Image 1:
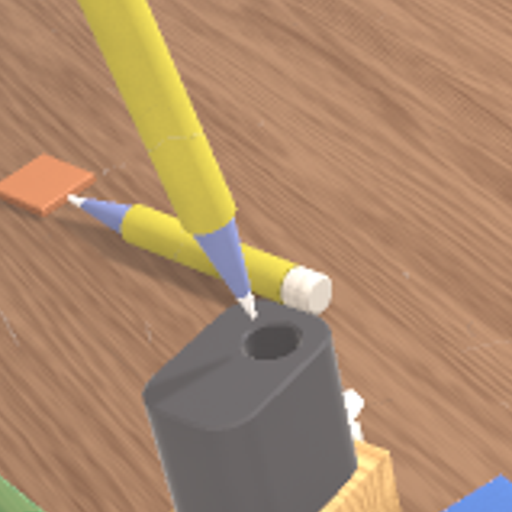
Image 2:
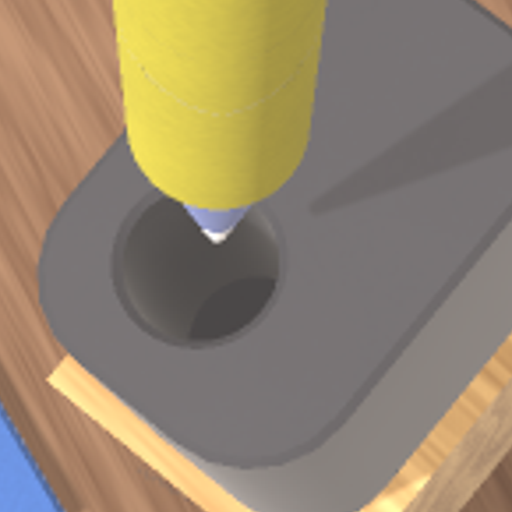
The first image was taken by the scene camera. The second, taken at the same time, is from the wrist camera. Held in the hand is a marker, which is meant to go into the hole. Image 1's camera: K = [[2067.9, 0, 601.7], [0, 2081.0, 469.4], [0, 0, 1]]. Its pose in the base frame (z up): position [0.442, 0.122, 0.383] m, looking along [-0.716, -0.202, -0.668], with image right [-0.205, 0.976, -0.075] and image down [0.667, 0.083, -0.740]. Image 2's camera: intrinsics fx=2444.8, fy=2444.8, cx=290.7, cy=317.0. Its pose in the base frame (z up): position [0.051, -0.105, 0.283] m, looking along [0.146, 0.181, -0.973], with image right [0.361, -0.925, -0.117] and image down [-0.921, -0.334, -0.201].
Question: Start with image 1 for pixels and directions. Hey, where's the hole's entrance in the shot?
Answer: (271, 340)
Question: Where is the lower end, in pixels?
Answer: (253, 316)
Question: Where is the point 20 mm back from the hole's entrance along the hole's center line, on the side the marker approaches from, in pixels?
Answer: (255, 272)
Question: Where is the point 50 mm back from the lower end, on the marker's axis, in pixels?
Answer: (178, 147)
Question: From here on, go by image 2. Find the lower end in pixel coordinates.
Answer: (217, 234)
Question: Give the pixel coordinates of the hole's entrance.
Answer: (199, 261)
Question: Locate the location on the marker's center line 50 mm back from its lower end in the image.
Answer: (219, 26)
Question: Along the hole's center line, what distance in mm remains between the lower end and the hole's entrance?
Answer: 7.9 mm
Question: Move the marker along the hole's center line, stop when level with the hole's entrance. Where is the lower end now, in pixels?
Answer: (230, 256)
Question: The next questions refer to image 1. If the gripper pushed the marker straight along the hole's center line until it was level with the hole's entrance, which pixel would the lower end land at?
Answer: (259, 342)
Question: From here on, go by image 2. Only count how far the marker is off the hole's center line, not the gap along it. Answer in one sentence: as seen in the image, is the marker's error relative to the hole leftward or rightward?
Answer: Its error is rightward.
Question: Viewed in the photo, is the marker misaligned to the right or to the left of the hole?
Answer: Right
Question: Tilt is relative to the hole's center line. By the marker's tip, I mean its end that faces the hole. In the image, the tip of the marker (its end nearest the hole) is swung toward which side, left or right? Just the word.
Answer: left
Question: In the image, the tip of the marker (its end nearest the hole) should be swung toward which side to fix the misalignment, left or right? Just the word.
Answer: right
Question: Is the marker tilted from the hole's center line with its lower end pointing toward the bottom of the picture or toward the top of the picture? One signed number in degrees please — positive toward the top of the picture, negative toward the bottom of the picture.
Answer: -2
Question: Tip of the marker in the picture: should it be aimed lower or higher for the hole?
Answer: higher
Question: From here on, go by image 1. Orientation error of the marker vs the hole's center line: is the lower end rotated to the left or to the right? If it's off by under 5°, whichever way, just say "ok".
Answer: Right
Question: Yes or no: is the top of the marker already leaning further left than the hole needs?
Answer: yes
